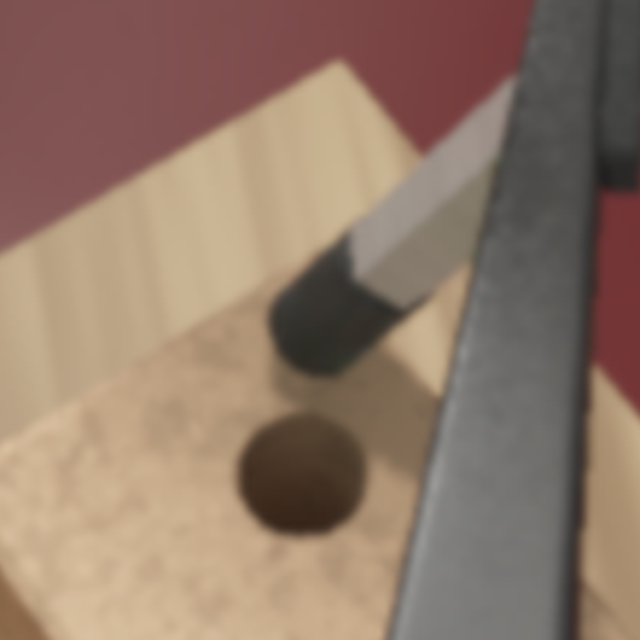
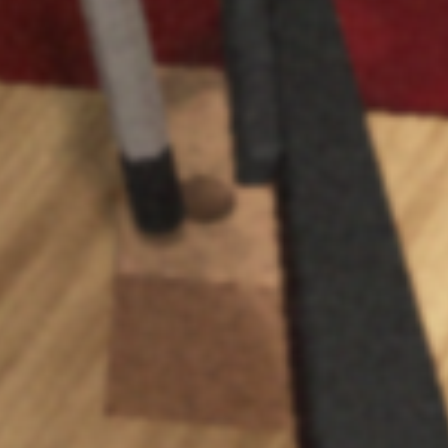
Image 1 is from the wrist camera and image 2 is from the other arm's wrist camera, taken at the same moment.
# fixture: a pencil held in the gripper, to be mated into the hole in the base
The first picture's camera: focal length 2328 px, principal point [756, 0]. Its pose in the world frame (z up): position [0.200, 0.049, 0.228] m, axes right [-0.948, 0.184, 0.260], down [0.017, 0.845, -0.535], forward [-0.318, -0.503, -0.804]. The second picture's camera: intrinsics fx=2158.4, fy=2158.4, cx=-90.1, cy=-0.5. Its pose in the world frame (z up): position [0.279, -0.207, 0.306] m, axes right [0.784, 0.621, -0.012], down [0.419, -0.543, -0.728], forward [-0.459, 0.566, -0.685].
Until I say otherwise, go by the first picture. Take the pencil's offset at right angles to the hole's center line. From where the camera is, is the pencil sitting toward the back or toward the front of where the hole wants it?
back
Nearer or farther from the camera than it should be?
farther
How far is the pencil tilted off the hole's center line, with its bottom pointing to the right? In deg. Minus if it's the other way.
-19
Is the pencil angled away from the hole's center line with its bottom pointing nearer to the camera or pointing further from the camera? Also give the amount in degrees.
nearer, 4°
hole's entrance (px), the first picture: [302, 475]
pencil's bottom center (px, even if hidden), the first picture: [309, 334]
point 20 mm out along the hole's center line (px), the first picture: [334, 363]
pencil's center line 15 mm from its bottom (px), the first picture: [401, 253]
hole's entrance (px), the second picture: [203, 199]
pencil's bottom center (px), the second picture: [161, 223]
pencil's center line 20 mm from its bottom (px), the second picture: [135, 111]
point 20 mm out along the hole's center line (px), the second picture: [214, 106]
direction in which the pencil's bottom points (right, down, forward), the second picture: [0.24, 0.85, 0.48]
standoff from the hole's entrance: 2.8 mm
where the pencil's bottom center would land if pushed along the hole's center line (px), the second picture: [160, 236]
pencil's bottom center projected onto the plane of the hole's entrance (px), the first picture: [305, 349]
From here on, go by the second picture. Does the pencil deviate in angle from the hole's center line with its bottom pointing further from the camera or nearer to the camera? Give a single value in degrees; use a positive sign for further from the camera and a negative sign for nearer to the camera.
-11
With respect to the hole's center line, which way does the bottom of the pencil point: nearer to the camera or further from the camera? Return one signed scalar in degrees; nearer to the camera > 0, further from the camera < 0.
11
